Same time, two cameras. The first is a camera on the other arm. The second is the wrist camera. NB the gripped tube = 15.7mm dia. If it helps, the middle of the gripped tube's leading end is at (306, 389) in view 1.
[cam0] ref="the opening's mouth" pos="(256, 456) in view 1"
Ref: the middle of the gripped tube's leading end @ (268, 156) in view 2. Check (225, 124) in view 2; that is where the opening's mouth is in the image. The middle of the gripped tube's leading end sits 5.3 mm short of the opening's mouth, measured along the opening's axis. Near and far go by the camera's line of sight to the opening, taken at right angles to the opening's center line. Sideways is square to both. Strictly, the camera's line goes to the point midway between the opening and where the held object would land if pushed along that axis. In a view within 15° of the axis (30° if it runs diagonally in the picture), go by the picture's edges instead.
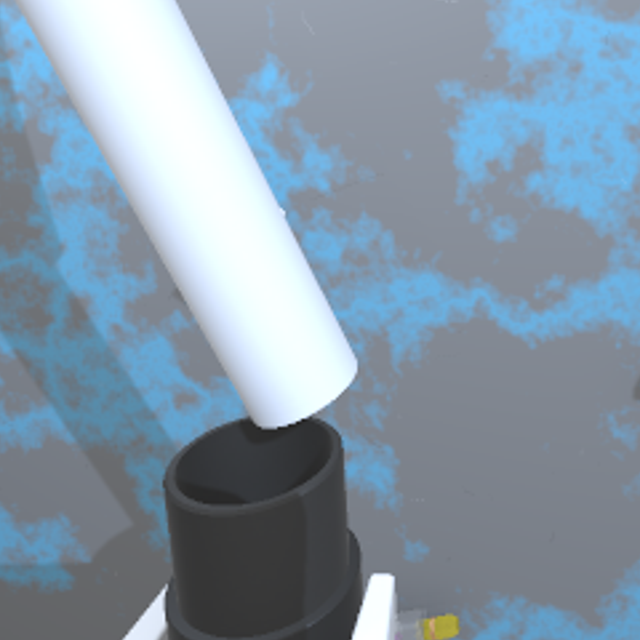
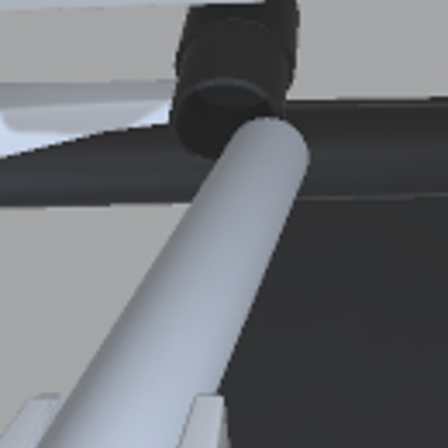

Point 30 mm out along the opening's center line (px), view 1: (237, 240)
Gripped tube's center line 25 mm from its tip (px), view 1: (224, 236)
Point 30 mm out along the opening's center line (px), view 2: (205, 243)
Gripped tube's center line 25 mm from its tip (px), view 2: (237, 217)
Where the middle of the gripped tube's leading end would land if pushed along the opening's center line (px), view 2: (270, 137)
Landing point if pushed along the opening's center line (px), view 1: (308, 422)
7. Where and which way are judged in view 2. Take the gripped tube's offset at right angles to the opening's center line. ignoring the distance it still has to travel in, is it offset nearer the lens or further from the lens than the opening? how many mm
further from the lens, 2.4 mm
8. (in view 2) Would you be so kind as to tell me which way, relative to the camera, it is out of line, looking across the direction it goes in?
Away from the camera
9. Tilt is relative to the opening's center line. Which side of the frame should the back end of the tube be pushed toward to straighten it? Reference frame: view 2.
Right
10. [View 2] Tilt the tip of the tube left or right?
Left
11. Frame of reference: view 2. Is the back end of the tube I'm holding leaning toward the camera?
Yes.
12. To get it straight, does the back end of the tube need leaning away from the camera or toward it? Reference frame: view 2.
Away from the camera
